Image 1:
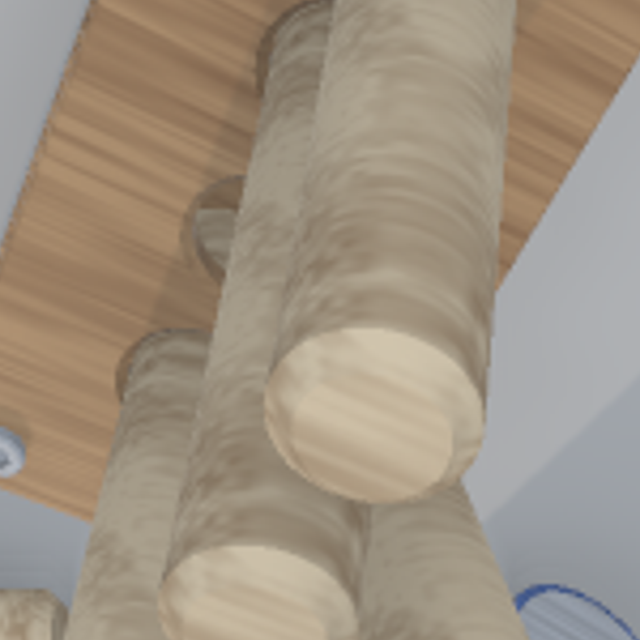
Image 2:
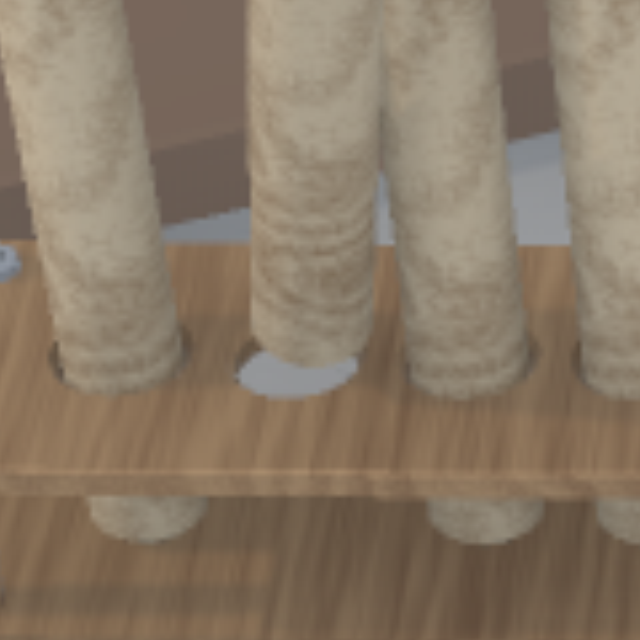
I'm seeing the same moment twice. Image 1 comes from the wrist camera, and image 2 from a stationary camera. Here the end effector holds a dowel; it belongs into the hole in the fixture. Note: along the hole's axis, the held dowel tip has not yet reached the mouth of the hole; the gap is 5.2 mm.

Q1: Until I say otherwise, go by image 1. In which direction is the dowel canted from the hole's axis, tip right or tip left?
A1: Left
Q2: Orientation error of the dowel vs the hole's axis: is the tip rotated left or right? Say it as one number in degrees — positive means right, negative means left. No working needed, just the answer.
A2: -18
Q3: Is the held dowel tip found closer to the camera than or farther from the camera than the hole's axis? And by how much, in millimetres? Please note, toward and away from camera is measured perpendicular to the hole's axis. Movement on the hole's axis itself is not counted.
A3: Closer, 2 mm
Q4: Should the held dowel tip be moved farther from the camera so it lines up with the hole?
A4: Yes
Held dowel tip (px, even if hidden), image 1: (295, 275)
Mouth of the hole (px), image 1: (265, 249)
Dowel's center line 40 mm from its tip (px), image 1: (416, 586)
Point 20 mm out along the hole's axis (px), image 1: (237, 396)
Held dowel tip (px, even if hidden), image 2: (311, 327)
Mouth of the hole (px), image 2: (295, 353)
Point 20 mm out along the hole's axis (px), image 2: (271, 197)
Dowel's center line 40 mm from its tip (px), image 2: (314, 86)
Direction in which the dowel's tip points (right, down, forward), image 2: [-0.21, 0.49, 0.85]
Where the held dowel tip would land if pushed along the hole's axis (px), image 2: (317, 367)
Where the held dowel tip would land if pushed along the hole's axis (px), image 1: (301, 239)
